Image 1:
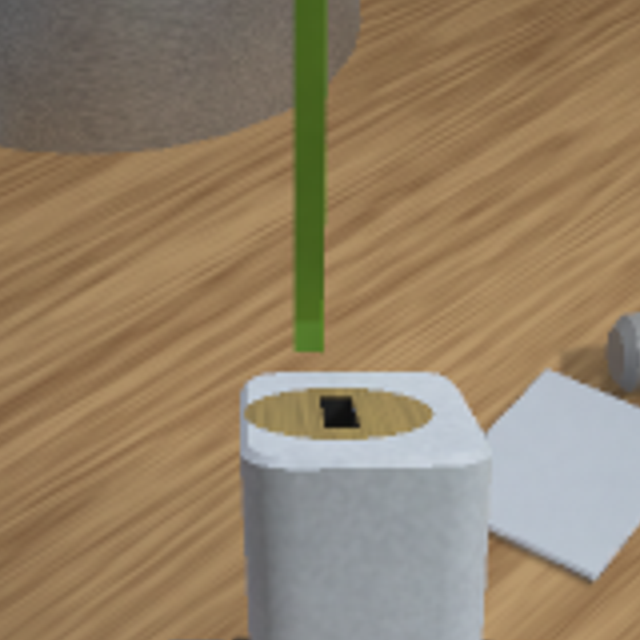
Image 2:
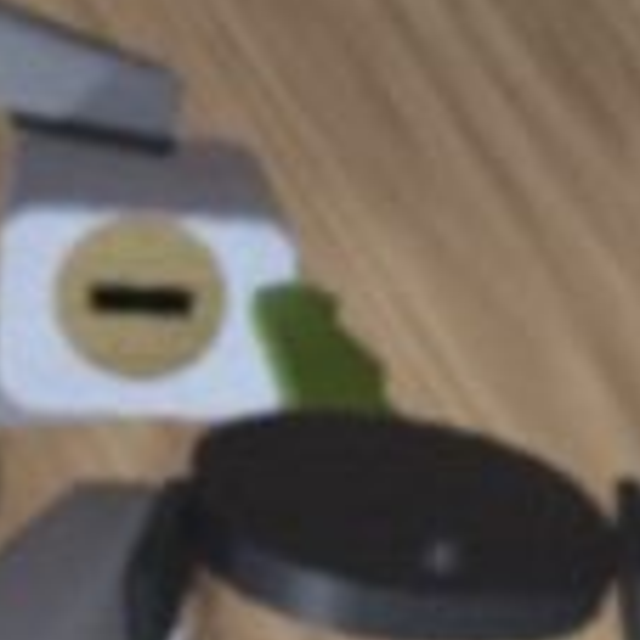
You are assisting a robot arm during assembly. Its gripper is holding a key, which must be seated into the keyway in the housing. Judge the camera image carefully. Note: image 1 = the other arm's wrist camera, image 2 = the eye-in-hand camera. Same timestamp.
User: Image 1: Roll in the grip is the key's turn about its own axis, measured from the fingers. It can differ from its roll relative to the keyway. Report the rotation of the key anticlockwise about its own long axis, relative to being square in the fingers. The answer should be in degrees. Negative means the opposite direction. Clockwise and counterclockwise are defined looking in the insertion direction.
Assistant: -12

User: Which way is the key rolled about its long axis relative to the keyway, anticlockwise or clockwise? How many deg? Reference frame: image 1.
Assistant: 4° clockwise

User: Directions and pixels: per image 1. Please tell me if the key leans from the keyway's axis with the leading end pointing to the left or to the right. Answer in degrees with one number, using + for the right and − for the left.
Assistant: -2

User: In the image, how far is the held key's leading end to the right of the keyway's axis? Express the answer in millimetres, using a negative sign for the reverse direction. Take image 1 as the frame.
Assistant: -2

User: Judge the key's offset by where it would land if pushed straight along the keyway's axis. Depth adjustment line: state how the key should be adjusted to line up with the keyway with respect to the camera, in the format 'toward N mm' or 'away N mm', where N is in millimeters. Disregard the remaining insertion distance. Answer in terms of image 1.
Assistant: toward 13 mm

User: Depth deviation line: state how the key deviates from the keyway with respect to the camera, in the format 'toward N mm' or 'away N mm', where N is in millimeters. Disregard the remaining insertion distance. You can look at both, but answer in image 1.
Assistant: away 13 mm

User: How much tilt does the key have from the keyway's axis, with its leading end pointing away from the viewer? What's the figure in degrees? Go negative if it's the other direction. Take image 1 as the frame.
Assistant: -2

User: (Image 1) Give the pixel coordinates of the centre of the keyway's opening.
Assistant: (338, 412)

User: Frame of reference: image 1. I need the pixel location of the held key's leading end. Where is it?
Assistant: (309, 349)

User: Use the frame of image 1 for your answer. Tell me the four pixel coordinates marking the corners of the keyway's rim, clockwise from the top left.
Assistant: (319, 397), (351, 397), (360, 428), (325, 429)

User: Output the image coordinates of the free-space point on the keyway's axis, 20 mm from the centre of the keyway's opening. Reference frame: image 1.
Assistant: (336, 123)

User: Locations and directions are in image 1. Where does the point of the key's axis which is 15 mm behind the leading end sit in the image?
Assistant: (310, 156)

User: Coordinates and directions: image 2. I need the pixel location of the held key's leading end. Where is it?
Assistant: (296, 296)

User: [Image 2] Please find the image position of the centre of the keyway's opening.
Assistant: (141, 300)

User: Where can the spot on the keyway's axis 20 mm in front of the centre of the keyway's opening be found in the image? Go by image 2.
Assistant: (151, 380)

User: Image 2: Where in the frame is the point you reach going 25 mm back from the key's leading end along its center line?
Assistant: (349, 409)

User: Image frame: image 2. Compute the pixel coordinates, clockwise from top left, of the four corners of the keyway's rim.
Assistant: (87, 282), (194, 288), (193, 317), (86, 312)

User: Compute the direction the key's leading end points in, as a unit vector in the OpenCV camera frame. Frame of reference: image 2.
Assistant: [-0.22, -0.47, 0.86]

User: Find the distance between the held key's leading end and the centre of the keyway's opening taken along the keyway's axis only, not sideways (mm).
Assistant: 2

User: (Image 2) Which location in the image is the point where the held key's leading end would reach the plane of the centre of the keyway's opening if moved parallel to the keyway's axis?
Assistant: (294, 289)

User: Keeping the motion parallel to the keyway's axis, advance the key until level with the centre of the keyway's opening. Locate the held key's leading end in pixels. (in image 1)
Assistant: (309, 371)

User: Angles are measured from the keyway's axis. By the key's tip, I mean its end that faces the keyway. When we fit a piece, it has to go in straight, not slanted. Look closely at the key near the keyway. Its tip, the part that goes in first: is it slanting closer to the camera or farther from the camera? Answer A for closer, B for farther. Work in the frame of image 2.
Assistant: A
